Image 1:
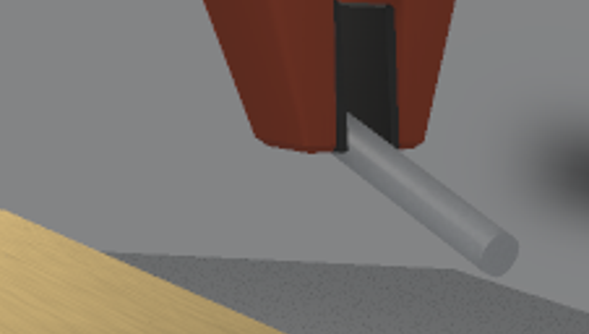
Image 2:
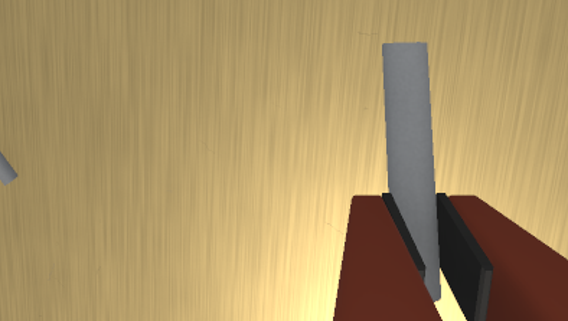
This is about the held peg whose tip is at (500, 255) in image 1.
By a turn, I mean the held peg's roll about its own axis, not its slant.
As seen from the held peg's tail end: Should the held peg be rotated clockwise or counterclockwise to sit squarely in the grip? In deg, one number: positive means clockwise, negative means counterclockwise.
24

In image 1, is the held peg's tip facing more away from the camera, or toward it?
Toward
